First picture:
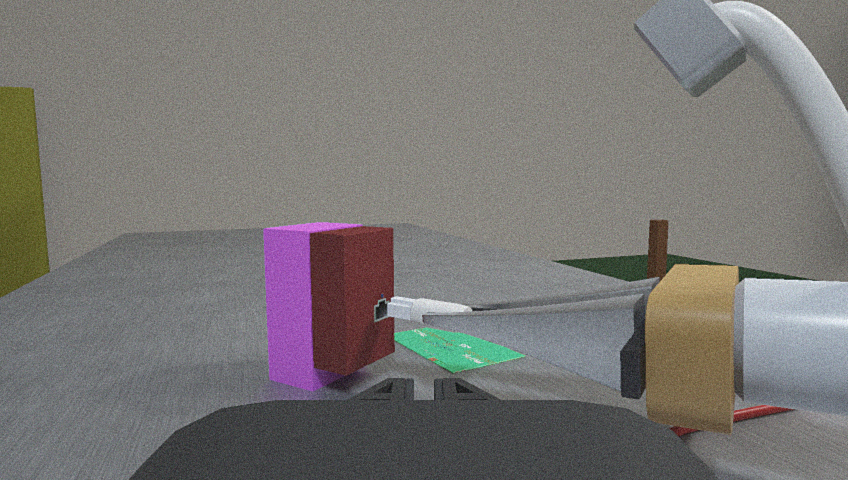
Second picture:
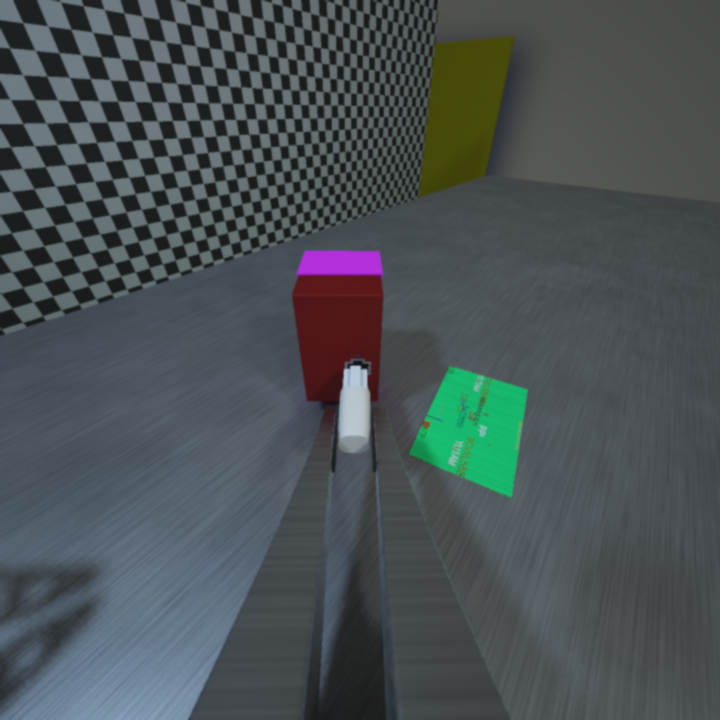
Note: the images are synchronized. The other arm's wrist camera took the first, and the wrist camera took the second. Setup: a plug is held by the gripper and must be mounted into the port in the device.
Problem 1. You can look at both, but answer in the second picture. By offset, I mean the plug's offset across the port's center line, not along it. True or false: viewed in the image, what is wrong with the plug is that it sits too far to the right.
False
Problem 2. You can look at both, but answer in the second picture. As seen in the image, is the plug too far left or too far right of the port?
Too far left
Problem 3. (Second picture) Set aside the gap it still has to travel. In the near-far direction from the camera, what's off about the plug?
It's too near the camera.
